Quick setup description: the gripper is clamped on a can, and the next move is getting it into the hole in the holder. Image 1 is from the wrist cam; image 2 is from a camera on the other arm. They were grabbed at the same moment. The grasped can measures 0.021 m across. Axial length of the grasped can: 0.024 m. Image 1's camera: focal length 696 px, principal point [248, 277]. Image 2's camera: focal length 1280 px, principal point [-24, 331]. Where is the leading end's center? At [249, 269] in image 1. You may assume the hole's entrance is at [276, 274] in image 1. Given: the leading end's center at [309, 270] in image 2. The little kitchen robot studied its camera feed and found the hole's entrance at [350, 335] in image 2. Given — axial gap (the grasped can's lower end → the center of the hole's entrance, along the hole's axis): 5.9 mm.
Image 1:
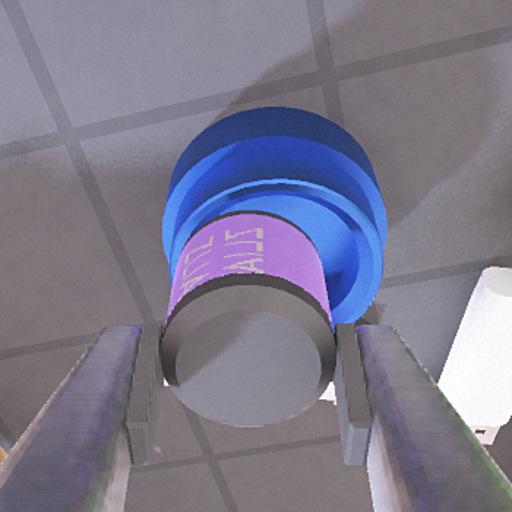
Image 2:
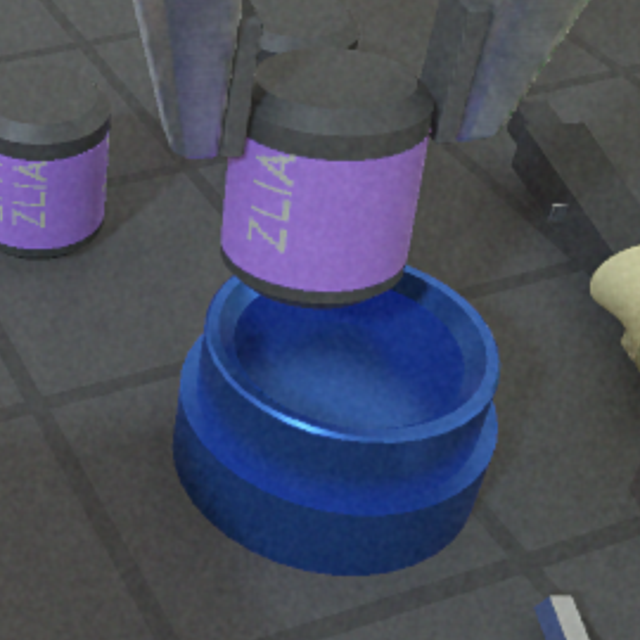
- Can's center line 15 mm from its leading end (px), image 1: [248, 326]
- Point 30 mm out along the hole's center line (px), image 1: [284, 421]
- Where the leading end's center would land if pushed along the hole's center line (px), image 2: [301, 308]
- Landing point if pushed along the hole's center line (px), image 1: [249, 246]
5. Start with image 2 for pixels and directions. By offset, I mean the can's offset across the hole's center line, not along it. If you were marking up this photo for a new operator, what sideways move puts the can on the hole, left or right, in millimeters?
Right, 6.2 mm
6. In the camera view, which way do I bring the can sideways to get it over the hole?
To the right
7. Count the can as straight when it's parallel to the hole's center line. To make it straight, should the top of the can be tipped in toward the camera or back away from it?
It should be tipped 7 degrees in toward the camera.
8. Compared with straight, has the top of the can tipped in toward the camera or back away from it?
It has tipped 7 degrees back away from the camera.
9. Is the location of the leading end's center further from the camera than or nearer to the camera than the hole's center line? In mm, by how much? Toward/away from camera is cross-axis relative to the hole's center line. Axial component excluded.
3.2 mm further
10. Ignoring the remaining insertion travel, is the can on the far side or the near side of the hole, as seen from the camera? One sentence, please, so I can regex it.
It is on the far side.
